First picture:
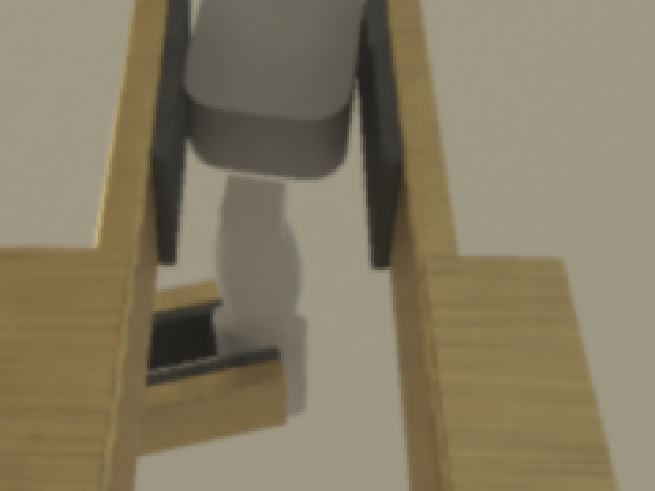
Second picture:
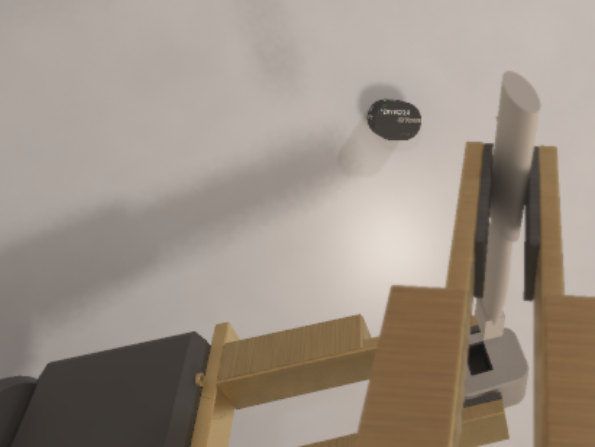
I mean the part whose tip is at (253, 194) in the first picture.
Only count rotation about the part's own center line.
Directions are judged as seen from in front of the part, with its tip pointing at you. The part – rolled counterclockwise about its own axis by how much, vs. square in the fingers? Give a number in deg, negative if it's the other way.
-21
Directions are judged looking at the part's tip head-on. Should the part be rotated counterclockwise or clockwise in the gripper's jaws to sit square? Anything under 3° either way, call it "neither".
Counterclockwise
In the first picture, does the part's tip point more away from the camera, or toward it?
Toward
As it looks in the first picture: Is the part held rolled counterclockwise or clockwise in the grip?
Clockwise
